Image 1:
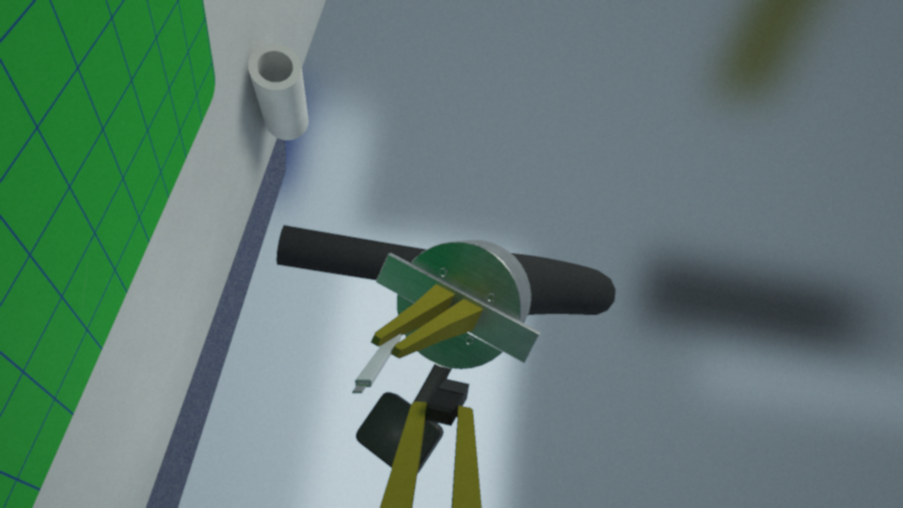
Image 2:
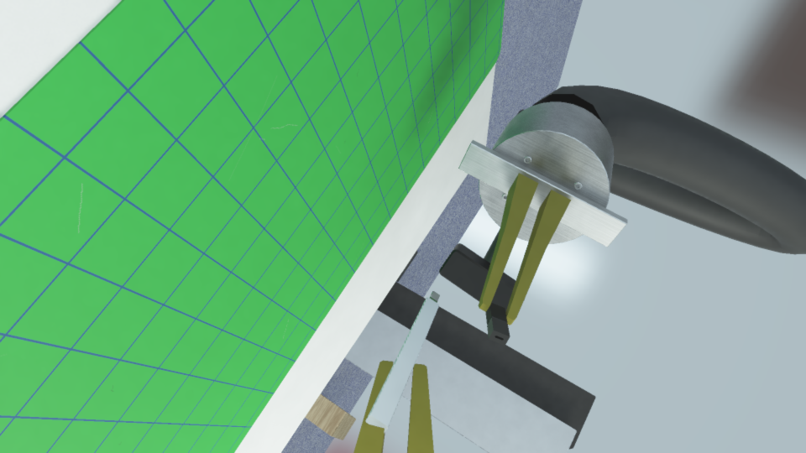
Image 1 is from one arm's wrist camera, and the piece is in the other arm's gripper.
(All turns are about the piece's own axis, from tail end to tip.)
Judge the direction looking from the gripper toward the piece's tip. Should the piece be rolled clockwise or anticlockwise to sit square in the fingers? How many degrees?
26 deg anticlockwise
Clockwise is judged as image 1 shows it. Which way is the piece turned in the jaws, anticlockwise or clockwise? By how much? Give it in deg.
26 deg anticlockwise
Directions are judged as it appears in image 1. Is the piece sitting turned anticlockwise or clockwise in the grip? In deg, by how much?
26 deg anticlockwise
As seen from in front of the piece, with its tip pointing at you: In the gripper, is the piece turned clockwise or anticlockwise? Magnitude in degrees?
26 deg anticlockwise
